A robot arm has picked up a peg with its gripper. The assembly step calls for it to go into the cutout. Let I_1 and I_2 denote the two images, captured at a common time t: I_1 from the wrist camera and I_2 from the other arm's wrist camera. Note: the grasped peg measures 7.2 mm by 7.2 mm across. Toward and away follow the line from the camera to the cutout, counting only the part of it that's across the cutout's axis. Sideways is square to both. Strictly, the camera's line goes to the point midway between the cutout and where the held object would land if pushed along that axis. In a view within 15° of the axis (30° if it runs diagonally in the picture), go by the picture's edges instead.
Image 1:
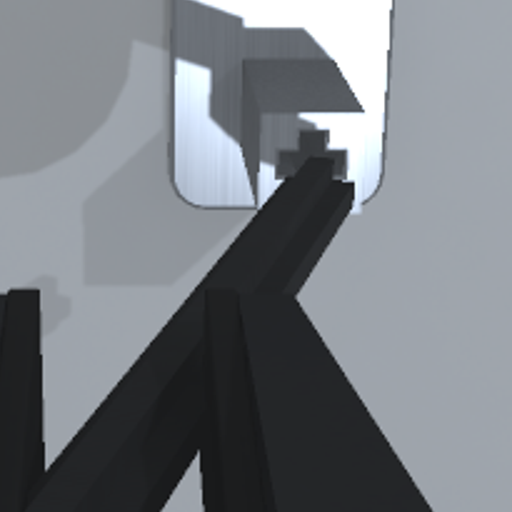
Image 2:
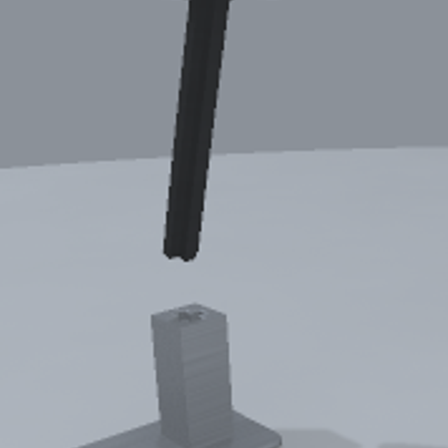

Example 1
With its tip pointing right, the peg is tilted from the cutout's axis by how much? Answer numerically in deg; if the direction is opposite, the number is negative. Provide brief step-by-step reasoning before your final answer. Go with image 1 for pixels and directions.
Tip at [320, 189]
50 mm back along its center line: [194, 365]
If it were straight, that would be at [399, 384]
The difference has a component of 182.6 px left
At about 13.16 px/mm, that's 182.6 / 13.16 = 13.9 mm
Its rear end leans asin(13.9 / 50) = 16° that way, so its tip points right
Answer: +16

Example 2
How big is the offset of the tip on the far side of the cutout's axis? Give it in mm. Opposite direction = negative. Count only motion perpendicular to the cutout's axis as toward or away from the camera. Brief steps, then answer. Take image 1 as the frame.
Image 1: tip at [320, 189], cutout at [311, 164]
Image 2: tip at [180, 253], cutout at [188, 314]
Let g be the gap along the axis, d the offset away from image 1's camera, and s the offset to the right in image 1
s ≈ -0.1 mm
In image 1 it looks 2.9 mm out along the axis: 0.3 g + 0.95 d = 2.9
In image 2 it looks 12.9 mm out along the axis: 0.95 g + 0.26 d + 0.17 s = 12.9
Solving: g = 14.0 mm, d = -1.4 mm
Answer: -1.4

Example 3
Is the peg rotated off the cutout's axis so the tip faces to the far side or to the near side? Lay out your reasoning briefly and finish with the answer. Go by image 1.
Tip at [320, 189]
50 mm back along its center line: [194, 365]
If it were straight, that would be at [399, 384]
The difference has a component of 79.9 px to the near side
At about 12.02 px/mm, that's 79.9 / 12.02 = 6.6 mm
Its rear end leans asin(6.6 / 50) = 8° that way, so its tip points to the far side
Answer: far side
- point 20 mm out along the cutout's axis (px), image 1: [333, 219]
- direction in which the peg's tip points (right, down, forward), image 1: [0.31, -0.32, 0.89]
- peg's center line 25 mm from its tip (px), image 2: [192, 143]
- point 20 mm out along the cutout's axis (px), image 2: [181, 224]
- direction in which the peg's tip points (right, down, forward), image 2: [-0.13, 0.83, 0.55]
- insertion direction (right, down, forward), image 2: [0.05, 0.95, 0.32]
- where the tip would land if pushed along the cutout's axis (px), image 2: [185, 316]
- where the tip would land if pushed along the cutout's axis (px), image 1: [306, 153]

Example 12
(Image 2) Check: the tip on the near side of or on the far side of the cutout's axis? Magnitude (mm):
1.2 mm to the near side

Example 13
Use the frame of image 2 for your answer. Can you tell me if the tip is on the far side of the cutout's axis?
no
